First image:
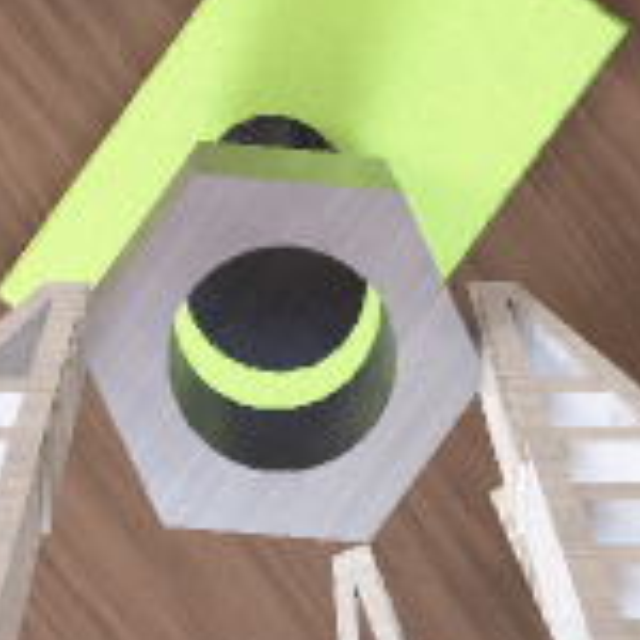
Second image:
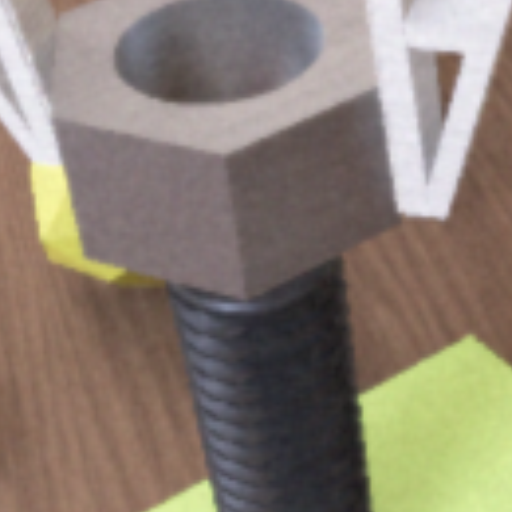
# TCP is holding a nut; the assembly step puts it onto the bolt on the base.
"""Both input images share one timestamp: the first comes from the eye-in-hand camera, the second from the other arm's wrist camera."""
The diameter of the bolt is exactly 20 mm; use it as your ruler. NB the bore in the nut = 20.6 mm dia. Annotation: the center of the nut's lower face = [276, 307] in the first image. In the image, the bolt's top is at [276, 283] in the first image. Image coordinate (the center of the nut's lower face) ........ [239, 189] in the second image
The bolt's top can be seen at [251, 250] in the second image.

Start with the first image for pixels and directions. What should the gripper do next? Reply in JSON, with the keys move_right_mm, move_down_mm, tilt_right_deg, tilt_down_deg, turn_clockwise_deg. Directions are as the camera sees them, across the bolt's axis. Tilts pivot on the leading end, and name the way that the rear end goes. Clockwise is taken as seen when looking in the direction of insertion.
{"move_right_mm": 0.0, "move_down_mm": -0.3, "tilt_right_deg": -2, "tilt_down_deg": 0, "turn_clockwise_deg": 0}
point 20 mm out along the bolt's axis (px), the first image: [277, 339]
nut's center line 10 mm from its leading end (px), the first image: [279, 336]
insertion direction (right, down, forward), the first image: [0.00, -0.05, 1.00]
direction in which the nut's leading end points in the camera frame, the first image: [-0.02, -0.05, 1.00]
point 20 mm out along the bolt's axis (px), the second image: [223, 89]
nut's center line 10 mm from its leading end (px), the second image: [227, 107]
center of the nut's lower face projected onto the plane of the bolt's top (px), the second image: [250, 251]
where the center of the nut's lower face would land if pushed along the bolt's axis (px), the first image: [276, 285]
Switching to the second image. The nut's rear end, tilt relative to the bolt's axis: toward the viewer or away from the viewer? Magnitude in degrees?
1° toward
